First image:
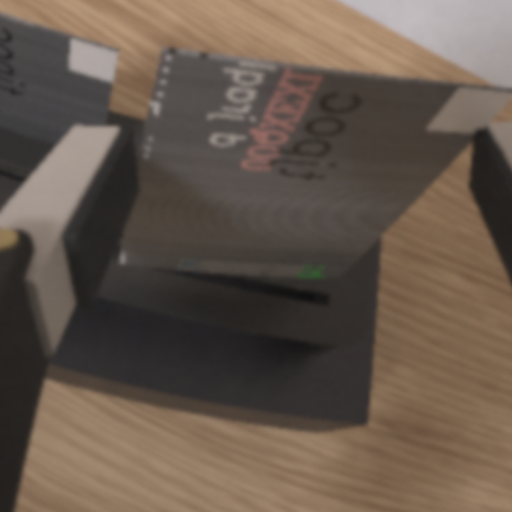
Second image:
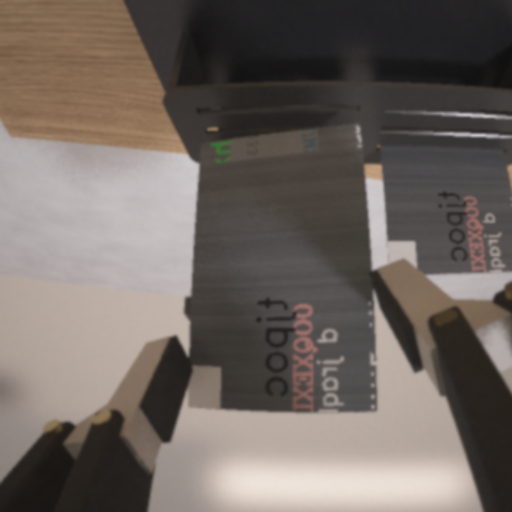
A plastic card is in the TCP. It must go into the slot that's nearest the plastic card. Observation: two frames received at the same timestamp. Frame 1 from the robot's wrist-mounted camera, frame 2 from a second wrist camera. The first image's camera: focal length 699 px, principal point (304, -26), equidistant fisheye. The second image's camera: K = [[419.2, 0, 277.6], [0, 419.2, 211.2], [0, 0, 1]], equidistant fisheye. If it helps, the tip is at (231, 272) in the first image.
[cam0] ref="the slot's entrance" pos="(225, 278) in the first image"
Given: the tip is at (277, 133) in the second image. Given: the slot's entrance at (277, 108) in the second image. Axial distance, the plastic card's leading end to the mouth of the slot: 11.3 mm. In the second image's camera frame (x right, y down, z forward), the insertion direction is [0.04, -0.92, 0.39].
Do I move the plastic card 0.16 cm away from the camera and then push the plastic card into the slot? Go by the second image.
Not yet. Swing the plastic card's back end 2° left and 3° towards the camera, pivoting on its tip. Twist it 9° clockwise, as seen from its back end. Then make that move, and push it straight in.

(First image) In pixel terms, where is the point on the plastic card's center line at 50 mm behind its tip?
(286, 184)

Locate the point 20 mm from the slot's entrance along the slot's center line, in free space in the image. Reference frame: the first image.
(243, 257)

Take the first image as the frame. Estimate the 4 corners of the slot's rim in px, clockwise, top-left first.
(118, 245), (329, 293), (328, 305), (116, 257)

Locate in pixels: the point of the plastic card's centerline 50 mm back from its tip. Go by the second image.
(277, 286)

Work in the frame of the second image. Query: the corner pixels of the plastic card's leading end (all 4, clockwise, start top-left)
(204, 142), (355, 123), (355, 125), (205, 143)

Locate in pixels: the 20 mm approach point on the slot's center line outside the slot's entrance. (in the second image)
(274, 158)

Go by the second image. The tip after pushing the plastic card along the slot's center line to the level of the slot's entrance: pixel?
(278, 106)

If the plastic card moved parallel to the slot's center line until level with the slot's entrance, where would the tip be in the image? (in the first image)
(221, 283)
